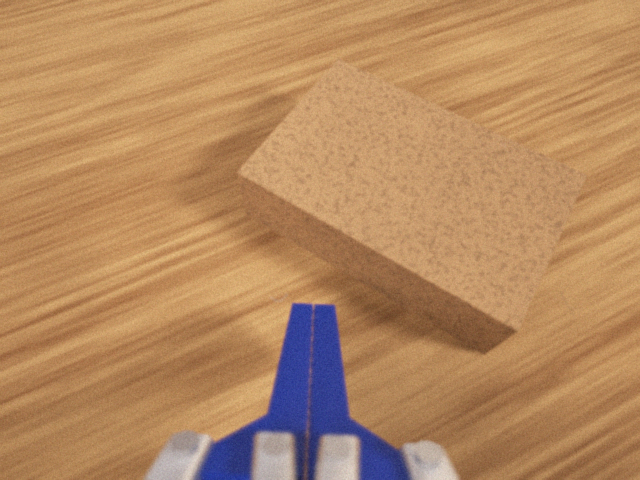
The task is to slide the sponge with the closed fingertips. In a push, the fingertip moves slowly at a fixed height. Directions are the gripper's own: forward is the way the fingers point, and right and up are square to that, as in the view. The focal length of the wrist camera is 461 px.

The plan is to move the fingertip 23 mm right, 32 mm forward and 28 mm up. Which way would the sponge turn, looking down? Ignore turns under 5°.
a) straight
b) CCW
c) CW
a

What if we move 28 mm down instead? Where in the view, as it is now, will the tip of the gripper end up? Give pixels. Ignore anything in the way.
(308, 409)

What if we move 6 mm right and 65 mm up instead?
(351, 90)
